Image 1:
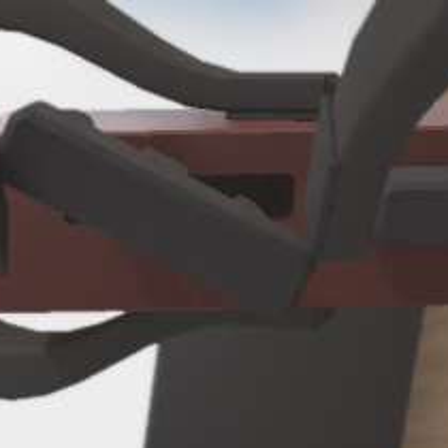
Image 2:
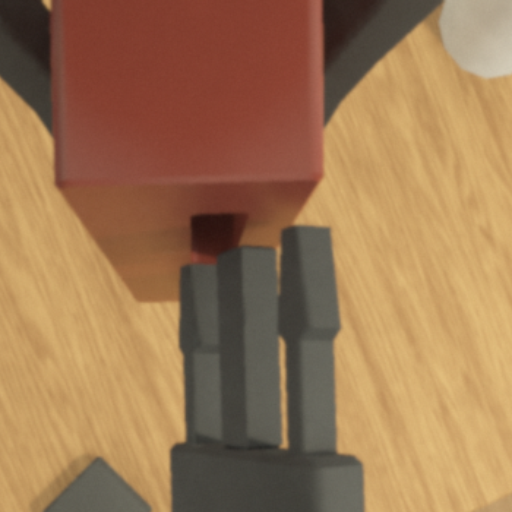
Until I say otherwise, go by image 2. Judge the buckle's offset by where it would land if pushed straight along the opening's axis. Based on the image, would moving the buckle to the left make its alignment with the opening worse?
No

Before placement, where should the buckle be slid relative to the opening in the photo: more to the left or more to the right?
It should be slid more to the left.

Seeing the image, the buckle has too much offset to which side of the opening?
The right

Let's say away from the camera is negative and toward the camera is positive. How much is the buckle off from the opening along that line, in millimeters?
+2.7 mm

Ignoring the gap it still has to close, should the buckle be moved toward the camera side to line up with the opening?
No

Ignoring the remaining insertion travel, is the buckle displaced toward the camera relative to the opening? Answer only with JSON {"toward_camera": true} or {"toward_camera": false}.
{"toward_camera": true}
